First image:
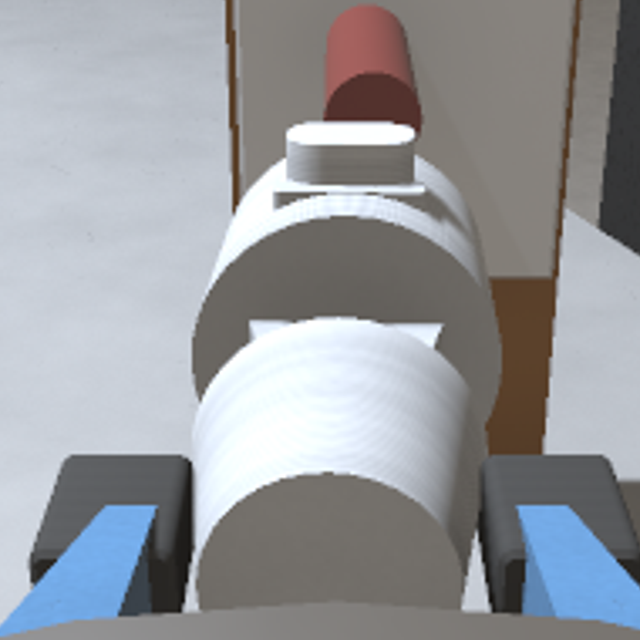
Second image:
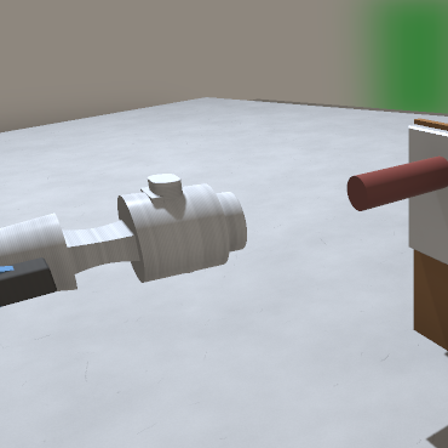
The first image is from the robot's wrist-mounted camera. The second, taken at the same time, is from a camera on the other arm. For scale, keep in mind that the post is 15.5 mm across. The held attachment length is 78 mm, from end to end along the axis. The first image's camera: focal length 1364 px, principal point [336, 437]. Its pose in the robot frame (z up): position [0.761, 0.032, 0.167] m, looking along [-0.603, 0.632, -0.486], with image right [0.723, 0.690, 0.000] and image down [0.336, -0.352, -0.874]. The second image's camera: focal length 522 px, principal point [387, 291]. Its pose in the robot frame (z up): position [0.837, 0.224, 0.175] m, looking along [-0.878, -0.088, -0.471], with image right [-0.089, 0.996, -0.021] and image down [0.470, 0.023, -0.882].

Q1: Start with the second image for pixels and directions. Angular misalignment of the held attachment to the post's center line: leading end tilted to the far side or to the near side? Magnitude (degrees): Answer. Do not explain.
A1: Near side, 1 degree
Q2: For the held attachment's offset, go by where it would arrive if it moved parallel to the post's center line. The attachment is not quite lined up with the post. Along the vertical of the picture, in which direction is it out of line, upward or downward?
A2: Upward
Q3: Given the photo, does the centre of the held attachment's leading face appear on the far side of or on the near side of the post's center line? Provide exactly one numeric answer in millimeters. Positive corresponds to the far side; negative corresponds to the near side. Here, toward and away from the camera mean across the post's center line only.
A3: 3.2
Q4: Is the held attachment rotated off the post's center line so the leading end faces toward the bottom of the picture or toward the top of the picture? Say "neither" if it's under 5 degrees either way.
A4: neither
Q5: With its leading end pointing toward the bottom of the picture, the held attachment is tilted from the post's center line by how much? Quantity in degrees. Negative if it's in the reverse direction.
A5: 4
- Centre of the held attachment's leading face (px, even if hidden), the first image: [355, 246]
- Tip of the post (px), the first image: [373, 121]
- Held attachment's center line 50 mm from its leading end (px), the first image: [342, 420]
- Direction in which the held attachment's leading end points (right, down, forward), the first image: [0.04, -0.44, 0.90]
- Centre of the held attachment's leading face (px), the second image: [235, 220]
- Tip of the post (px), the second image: [357, 193]
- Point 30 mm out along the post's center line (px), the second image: [296, 209]
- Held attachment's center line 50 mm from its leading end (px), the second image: [90, 247]
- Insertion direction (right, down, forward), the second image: [0.78, -0.31, 0.54]
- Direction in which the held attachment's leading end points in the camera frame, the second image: [0.80, -0.25, 0.54]
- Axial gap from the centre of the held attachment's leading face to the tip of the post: 54.7 mm
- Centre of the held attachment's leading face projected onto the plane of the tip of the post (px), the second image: [352, 191]
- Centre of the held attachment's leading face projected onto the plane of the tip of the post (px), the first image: [351, 120]
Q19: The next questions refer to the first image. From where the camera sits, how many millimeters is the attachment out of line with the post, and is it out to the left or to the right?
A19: 3.5 mm, to the left
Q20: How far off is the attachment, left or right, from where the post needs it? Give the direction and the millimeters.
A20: 3.5 mm left
